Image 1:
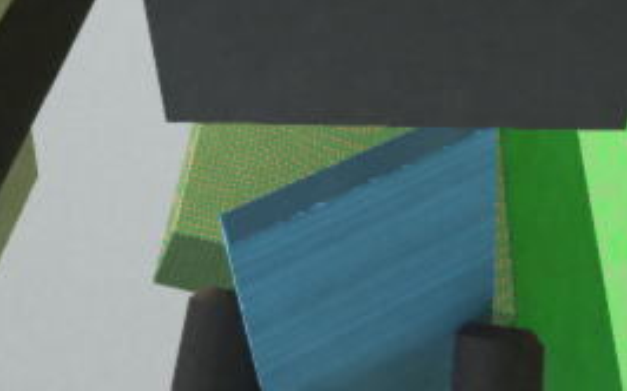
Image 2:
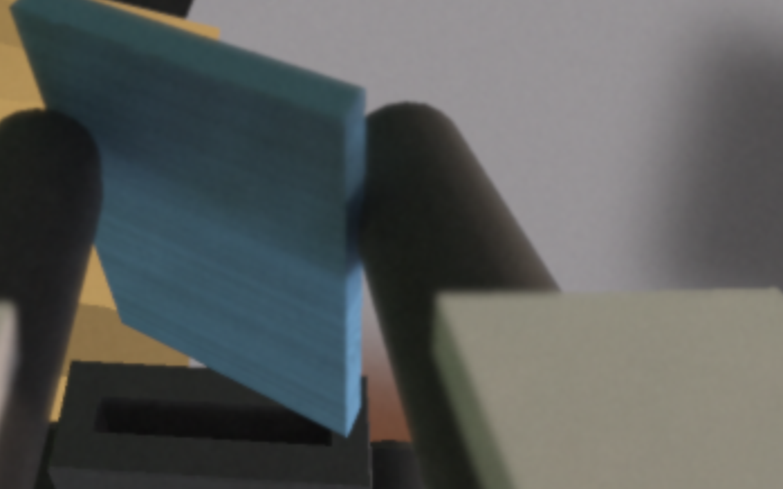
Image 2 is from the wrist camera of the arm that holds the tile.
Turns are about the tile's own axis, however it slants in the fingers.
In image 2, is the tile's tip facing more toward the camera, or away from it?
away
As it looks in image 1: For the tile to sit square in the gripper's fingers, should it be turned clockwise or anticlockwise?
clockwise
